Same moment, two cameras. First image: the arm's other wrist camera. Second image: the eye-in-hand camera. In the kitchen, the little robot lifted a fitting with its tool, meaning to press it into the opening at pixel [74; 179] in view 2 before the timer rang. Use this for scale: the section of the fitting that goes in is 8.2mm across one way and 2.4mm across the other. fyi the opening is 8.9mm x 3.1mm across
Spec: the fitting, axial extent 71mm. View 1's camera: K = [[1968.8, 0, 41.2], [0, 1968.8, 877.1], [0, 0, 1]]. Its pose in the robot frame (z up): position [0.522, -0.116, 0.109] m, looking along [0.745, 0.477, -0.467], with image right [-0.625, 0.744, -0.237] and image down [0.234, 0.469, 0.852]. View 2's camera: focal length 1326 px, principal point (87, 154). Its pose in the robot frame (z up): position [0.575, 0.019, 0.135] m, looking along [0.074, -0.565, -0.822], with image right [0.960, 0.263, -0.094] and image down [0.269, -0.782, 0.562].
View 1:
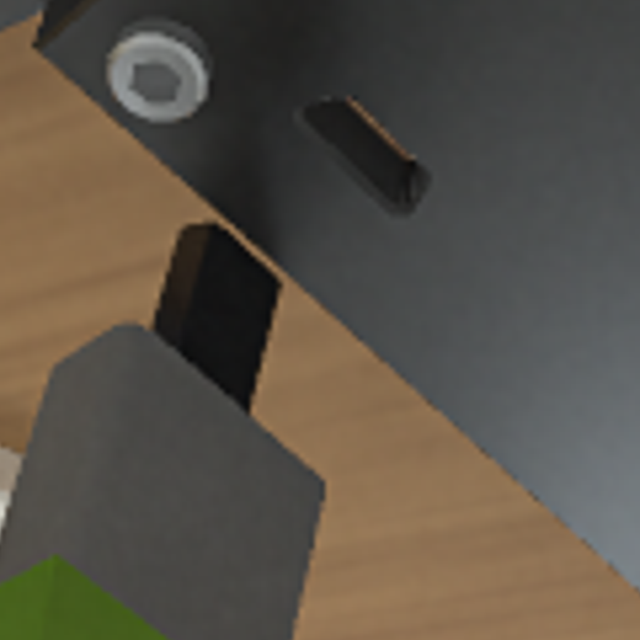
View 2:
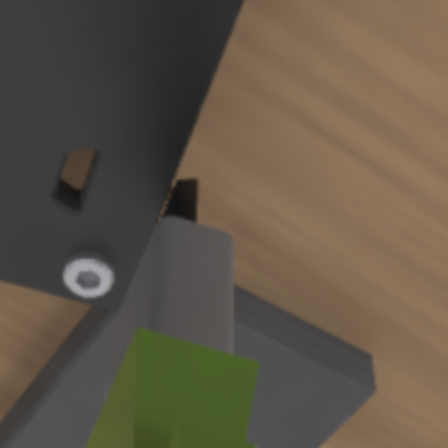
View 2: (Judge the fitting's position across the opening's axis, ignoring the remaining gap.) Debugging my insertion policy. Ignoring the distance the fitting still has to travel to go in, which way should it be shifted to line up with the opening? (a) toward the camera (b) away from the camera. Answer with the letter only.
a
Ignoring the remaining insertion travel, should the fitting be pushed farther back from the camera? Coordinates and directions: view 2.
No.
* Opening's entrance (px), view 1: (367, 153)
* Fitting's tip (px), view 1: (237, 258)
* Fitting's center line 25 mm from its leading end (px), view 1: (153, 568)
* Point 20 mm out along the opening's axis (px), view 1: (308, 407)
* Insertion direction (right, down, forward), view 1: [0.24, -0.85, 0.47]
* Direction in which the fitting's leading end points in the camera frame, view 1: [0.24, -0.85, 0.47]
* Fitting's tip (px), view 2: (177, 202)
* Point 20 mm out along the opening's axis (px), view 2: (54, 295)
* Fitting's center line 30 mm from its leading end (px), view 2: (165, 392)
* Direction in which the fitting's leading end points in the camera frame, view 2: [0.09, -0.56, 0.82]
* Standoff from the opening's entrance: 0 mm
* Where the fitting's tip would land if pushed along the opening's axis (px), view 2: (177, 201)
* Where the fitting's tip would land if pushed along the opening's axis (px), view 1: (237, 257)
